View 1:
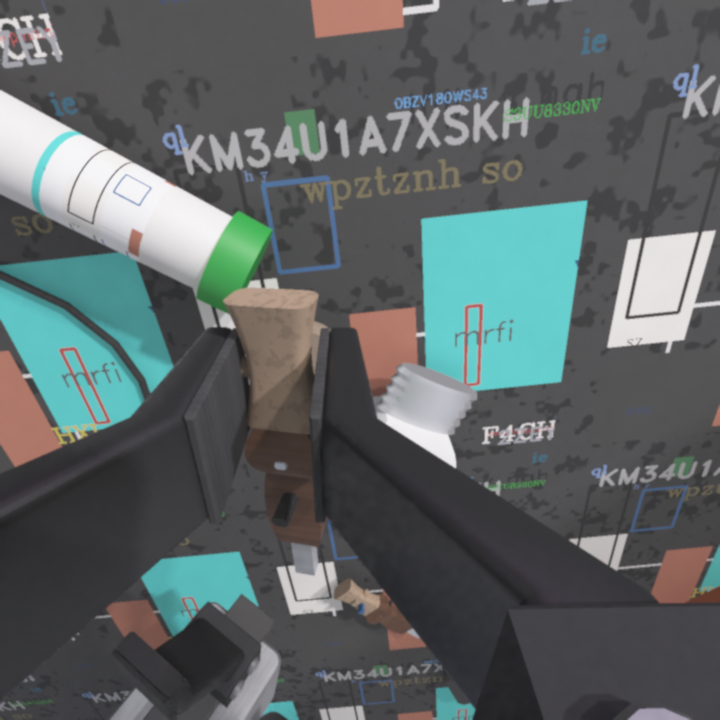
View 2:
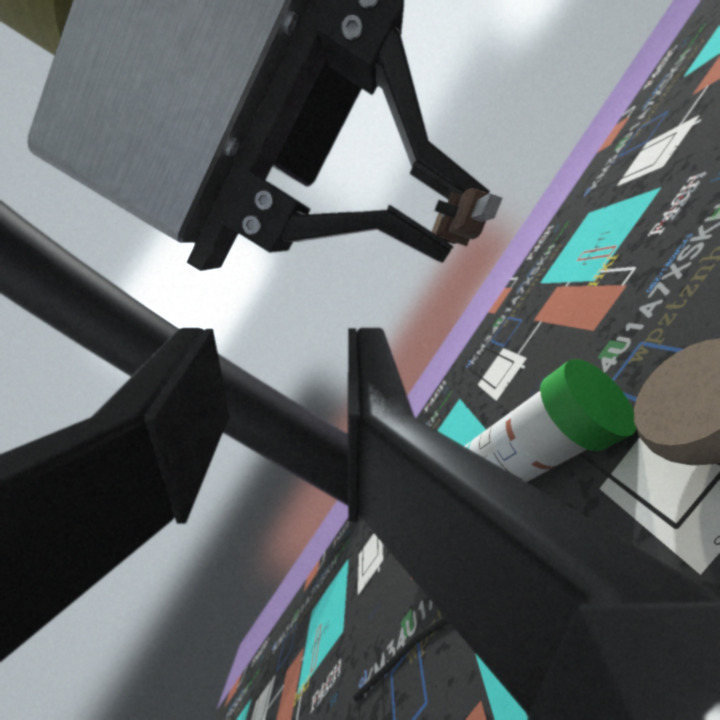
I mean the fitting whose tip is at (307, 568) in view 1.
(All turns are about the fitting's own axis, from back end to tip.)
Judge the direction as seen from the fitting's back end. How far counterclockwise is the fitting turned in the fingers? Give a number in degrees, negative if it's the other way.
-12.6
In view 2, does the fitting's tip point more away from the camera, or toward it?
toward
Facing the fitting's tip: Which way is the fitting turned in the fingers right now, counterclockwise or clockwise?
counterclockwise
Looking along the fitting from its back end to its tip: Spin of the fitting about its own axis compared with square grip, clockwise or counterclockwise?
clockwise
